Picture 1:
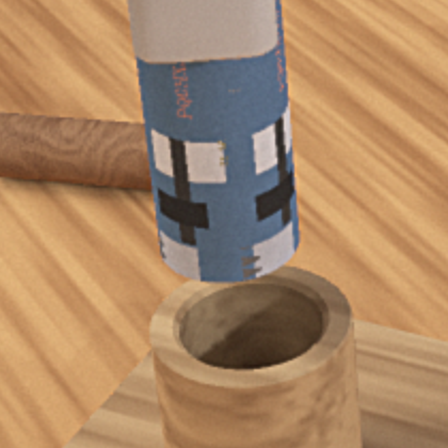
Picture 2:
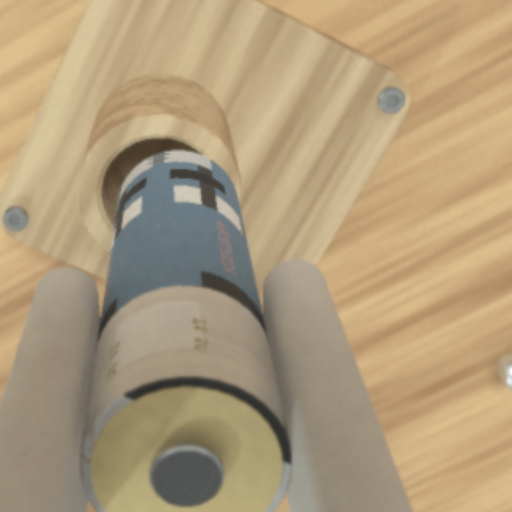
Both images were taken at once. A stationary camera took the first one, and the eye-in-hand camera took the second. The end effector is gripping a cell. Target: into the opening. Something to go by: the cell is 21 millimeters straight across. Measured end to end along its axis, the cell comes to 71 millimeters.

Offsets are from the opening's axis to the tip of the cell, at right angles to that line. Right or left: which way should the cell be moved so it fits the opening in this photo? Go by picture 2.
left

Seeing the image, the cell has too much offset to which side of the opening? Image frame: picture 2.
The right

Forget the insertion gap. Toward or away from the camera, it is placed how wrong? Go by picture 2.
Too much toward the camera
